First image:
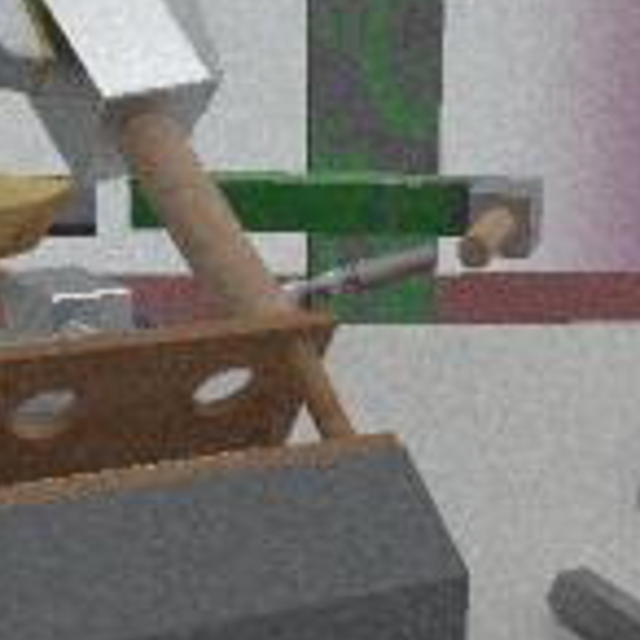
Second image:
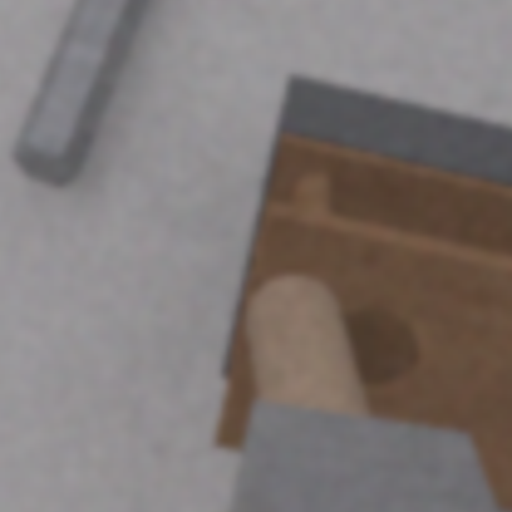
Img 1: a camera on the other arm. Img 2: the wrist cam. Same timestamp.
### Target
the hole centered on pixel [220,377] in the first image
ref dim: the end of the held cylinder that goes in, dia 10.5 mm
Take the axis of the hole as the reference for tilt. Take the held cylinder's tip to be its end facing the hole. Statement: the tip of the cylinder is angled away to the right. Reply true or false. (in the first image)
true

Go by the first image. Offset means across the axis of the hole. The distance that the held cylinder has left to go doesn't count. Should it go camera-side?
Yes.

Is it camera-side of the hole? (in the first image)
No.

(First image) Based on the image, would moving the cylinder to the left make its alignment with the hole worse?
No

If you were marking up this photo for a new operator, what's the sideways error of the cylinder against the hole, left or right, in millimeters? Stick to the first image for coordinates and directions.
Right, 9.9 mm

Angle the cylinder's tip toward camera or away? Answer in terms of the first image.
toward
